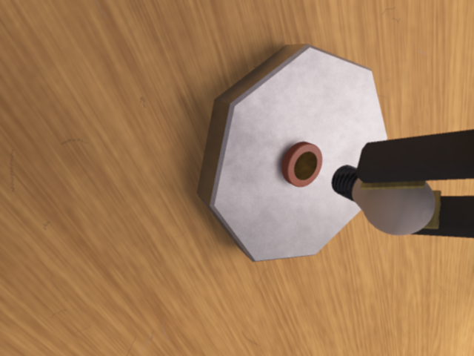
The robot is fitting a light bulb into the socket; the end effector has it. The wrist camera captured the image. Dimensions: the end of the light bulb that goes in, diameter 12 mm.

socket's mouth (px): (305, 166)
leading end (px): (343, 179)
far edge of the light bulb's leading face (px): (353, 183)
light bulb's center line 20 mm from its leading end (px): (383, 196)
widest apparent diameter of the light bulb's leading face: 30 px
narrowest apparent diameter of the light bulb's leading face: 22 px
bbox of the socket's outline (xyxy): [294, 151, 317, 180]
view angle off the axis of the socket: 45.4 degrees
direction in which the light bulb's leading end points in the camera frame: [-0.38, -0.29, 0.88]
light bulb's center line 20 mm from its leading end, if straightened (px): (389, 198)
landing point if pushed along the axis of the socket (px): (304, 163)
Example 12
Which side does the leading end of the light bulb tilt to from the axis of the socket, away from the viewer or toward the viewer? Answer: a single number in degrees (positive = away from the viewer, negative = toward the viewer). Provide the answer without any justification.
8.2
